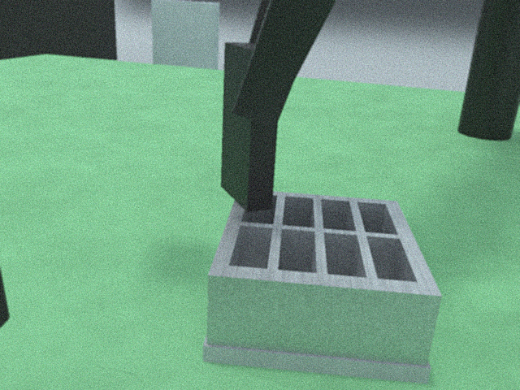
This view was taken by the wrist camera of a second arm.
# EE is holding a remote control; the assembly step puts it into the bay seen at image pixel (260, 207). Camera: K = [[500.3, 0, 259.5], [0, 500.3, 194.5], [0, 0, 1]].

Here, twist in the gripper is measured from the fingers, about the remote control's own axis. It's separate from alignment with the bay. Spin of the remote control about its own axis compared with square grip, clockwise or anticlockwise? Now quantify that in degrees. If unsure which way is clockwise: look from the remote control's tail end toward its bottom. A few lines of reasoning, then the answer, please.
Across its bottom, its midline runs from (233, 199) to (256, 196)
Square in the fingers, that would run from (232, 197) to (257, 198)
So it's rolled about 21° anticlockwise
So: 21 deg anticlockwise

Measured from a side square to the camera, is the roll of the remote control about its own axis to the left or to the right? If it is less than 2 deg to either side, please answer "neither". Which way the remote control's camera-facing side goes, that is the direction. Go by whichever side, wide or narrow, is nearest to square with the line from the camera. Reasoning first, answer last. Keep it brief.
Across its bottom, its midline runs from (233, 199) to (256, 196)
Square to the camera, that would run from (232, 197) to (257, 198)
So it's rolled about 24° to the right
So: Right

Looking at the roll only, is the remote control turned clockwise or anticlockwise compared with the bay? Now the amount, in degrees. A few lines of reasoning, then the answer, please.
Across its bottom, its midline runs from (233, 199) to (256, 196)
Matched to the bay, that would run from (233, 196) to (257, 198)
So it's rolled about 29° anticlockwise
So: 29 deg anticlockwise

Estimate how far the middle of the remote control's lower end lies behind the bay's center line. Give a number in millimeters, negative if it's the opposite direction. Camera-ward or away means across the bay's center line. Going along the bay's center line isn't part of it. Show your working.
Bottom at (245, 197), bay at (260, 207)
Gap along the axis ≈ 0.2 mm
Pushed straight in, it lands at (245, 198)
Its miss has a component of 8.8 px away from the viewer
Scale that way ≈ 0.69 px/mm
Offset = 8.8 / 0.69 = 12.8 mm
So: 12.8
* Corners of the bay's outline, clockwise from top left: (249, 193), (277, 195), (273, 224), (241, 221)
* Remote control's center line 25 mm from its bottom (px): (247, 154)
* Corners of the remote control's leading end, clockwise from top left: (221, 187), (243, 185), (270, 209), (247, 212)
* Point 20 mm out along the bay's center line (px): (262, 172)
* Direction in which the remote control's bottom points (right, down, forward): [-0.05, 0.93, 0.36]
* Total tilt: 0 deg
